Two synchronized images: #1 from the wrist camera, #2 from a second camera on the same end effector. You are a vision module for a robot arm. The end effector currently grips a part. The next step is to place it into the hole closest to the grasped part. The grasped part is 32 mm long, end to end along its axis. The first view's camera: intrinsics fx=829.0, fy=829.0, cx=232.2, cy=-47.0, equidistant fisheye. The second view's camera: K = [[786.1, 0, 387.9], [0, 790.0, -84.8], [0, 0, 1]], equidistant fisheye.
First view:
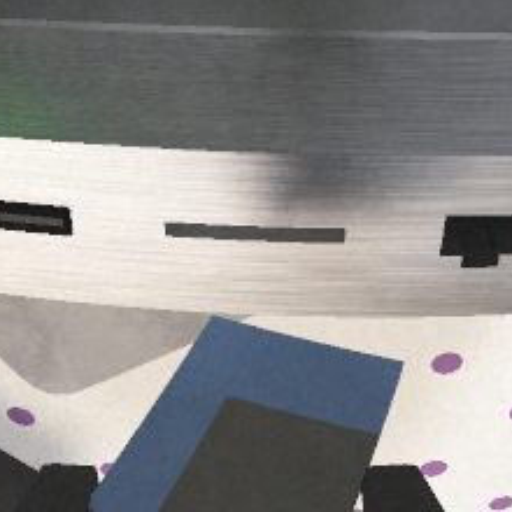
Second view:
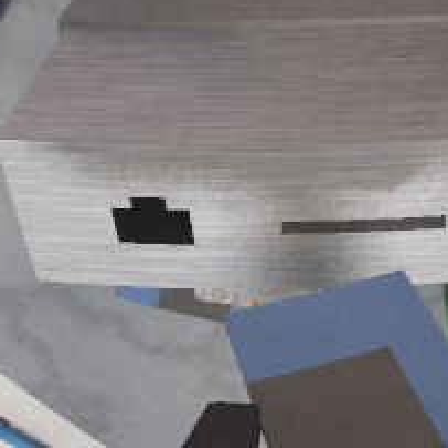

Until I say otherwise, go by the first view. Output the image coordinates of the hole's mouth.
[254, 233]

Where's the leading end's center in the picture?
[305, 344]

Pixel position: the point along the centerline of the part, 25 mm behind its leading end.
[226, 501]

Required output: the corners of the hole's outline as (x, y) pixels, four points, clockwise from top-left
[164, 221], [345, 228], [344, 243], [165, 236]

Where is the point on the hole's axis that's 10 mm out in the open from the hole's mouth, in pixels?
[250, 281]

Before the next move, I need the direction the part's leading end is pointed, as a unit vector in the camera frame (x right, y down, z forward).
[0.37, -0.29, 0.88]

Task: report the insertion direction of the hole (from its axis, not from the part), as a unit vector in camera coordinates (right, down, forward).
[0.07, -0.31, 0.95]

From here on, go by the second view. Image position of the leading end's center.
[314, 296]

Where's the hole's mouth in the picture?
[363, 226]

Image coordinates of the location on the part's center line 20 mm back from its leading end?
[372, 413]

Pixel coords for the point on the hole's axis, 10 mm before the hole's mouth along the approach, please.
[367, 272]

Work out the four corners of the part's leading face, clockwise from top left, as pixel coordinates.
[222, 311], [402, 268], [401, 279], [224, 323]

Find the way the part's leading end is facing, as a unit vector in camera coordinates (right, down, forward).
[-0.38, -0.29, 0.88]

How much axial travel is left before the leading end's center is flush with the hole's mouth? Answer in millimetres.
18 mm

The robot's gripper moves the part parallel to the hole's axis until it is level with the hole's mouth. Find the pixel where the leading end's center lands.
[314, 210]

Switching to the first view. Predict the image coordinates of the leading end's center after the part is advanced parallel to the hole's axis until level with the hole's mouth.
[305, 254]

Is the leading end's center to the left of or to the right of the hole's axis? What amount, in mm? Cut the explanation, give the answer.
right, 7 mm

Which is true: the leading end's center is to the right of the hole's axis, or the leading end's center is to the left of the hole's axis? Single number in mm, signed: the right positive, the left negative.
7

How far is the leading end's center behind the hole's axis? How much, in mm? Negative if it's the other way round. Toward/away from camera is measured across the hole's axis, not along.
3

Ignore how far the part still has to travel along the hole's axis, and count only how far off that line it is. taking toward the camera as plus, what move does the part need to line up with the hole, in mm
+3 mm

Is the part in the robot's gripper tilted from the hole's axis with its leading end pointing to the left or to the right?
right

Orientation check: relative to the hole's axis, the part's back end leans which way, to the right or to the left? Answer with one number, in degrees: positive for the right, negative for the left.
-18
